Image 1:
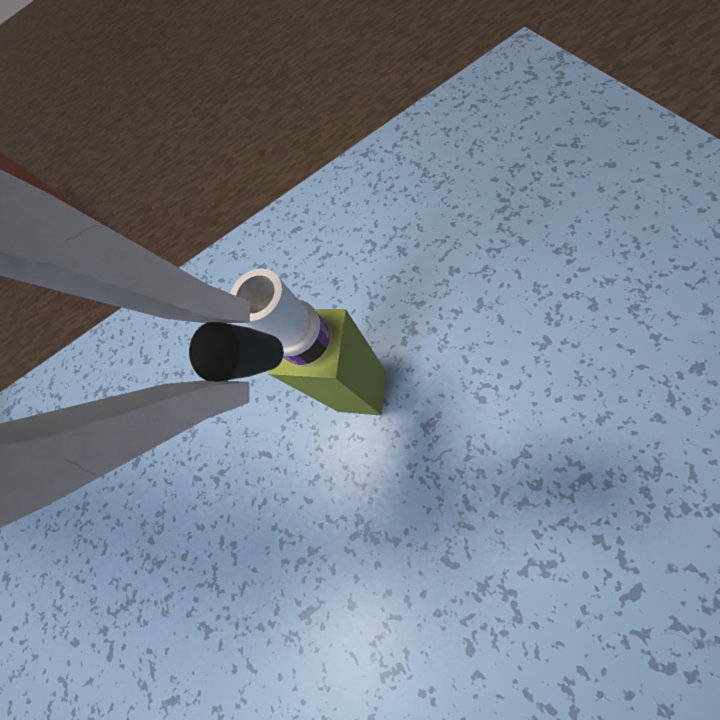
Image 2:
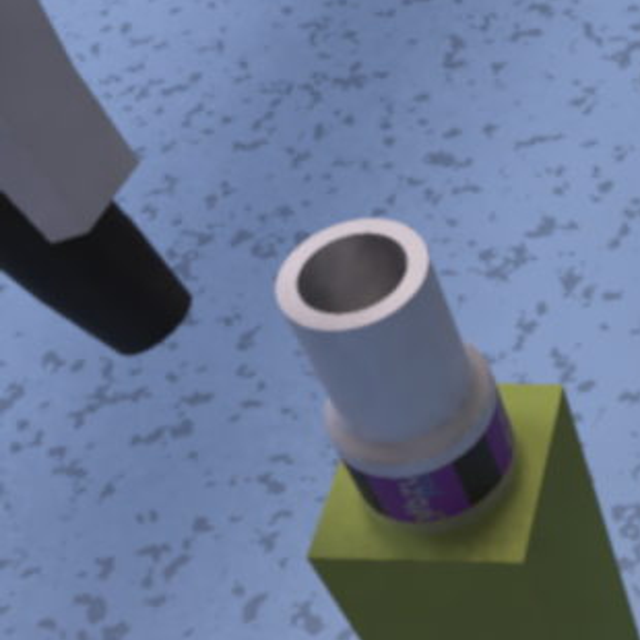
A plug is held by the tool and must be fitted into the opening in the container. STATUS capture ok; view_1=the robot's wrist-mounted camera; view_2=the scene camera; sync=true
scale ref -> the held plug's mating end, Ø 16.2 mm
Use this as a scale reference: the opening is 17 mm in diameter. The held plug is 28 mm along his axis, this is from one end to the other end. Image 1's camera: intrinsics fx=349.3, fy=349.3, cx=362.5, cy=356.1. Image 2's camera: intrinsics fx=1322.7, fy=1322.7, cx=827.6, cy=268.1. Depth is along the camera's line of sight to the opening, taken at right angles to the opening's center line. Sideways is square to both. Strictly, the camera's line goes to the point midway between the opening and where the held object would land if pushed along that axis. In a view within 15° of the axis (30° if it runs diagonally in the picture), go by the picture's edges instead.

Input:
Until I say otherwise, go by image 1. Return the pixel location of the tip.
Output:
(267, 352)
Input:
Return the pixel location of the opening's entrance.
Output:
(254, 294)
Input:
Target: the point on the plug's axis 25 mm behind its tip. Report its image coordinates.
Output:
(220, 351)
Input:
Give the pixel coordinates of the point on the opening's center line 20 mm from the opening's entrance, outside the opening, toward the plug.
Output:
(224, 266)
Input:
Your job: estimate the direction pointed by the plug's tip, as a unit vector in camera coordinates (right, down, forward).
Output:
[0.29, -0.01, 0.96]
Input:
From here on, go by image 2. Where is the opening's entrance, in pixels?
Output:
(352, 272)
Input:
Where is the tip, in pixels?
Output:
(153, 321)
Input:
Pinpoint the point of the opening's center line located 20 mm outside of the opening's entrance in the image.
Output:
(310, 179)
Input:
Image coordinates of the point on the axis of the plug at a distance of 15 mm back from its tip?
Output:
(79, 253)
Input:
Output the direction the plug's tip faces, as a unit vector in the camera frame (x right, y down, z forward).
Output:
[0.35, 0.66, 0.67]
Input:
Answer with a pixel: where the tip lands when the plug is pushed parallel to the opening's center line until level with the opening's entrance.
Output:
(162, 336)
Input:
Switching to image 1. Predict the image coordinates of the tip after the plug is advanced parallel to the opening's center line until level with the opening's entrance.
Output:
(272, 355)
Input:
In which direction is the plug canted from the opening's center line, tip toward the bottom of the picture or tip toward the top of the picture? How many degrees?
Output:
Up, 16°
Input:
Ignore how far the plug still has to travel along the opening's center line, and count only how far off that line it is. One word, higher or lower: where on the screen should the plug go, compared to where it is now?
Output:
higher
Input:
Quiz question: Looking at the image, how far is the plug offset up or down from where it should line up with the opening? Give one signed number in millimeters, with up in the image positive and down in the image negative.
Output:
-14.1 mm
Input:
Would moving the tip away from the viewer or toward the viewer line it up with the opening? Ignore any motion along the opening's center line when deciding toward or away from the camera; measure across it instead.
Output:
Away
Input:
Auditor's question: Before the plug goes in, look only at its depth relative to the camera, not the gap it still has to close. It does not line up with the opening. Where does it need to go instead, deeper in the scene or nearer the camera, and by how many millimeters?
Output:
Deeper in the scene, 24.6 mm
